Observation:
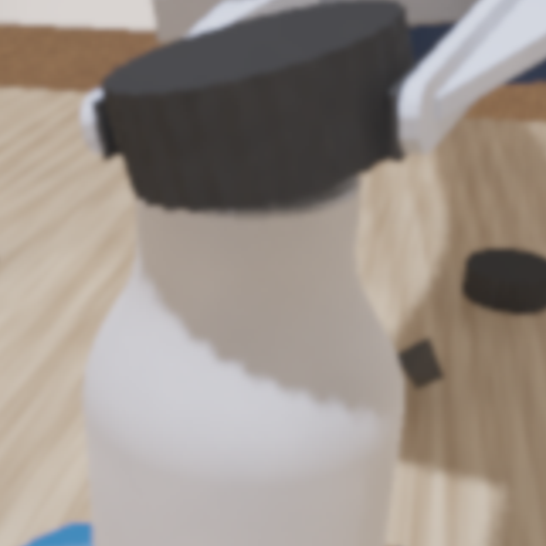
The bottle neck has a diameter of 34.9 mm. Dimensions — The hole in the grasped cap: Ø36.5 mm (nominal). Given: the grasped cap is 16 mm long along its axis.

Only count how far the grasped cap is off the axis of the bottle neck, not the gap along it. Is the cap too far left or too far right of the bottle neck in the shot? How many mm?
Right, 3.6 mm
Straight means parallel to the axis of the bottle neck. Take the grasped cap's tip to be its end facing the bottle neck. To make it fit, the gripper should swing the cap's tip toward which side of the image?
Left
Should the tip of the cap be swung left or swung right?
It should be swung left.
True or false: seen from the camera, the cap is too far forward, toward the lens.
True
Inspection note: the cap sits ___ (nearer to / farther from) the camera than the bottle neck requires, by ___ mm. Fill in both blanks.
Nearer to, 6.2 mm
